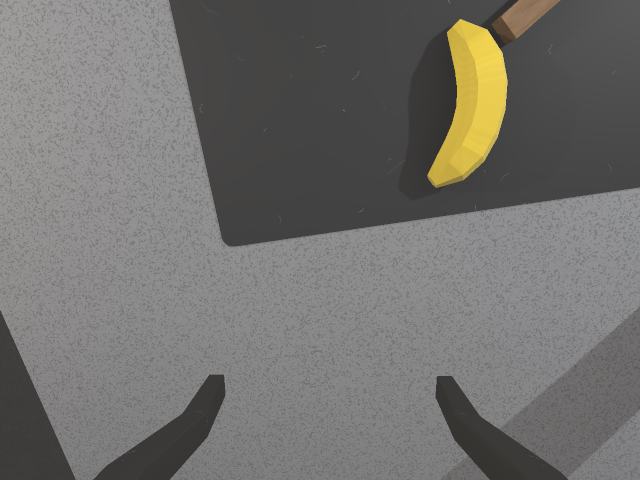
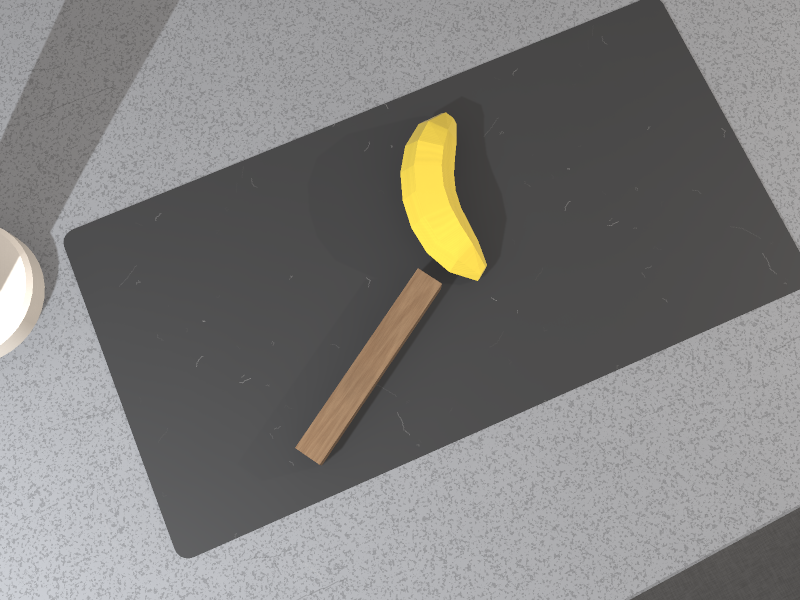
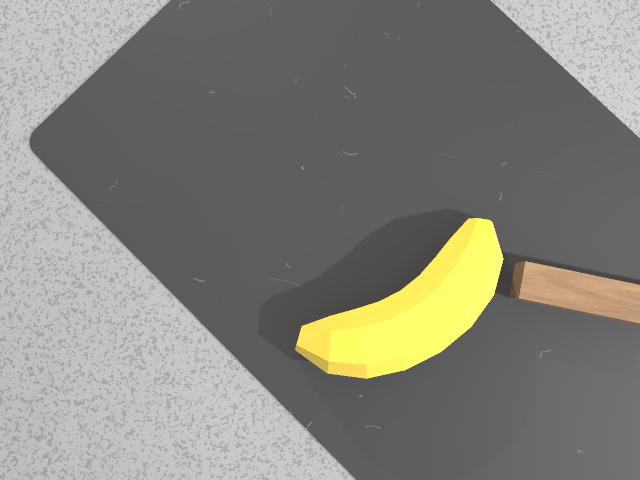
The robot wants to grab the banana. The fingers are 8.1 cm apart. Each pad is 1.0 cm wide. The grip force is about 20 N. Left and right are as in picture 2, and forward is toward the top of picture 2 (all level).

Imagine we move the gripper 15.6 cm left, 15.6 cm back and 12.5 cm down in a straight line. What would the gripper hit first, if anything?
Nothing
